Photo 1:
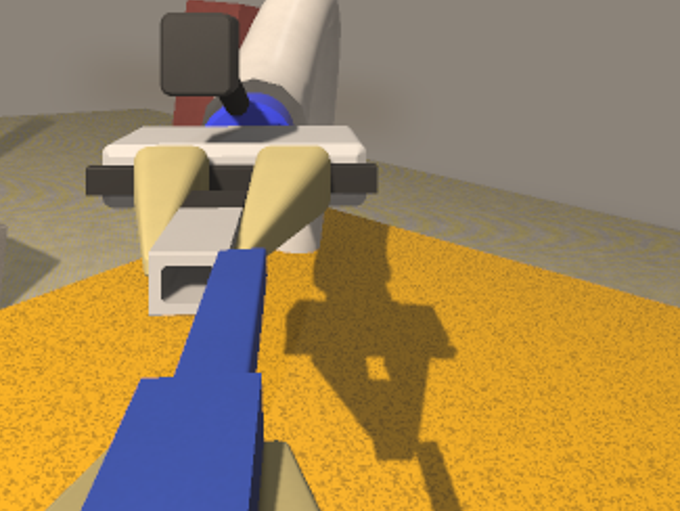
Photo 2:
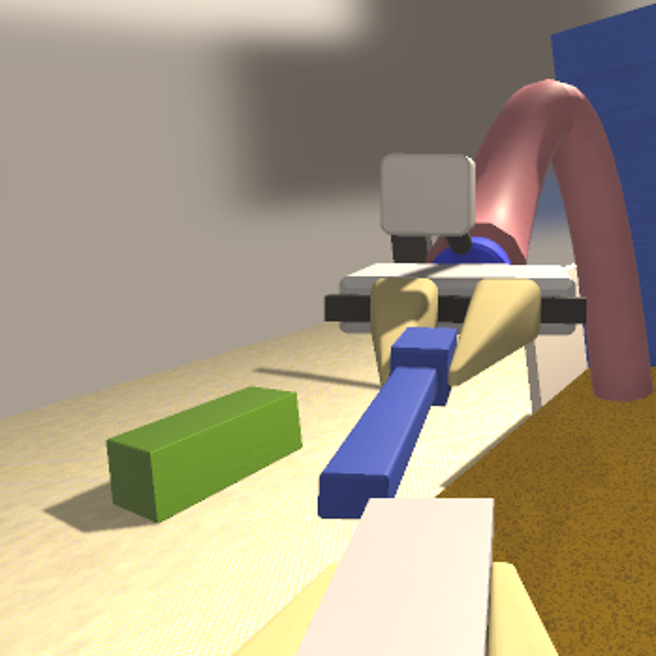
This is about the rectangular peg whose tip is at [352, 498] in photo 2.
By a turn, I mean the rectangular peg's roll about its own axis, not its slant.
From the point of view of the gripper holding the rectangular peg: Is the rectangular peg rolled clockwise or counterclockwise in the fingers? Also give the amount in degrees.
counterclockwise, 2 degrees

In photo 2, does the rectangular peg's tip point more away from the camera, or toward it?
toward

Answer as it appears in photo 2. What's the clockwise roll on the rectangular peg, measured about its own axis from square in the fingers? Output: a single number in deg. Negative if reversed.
2
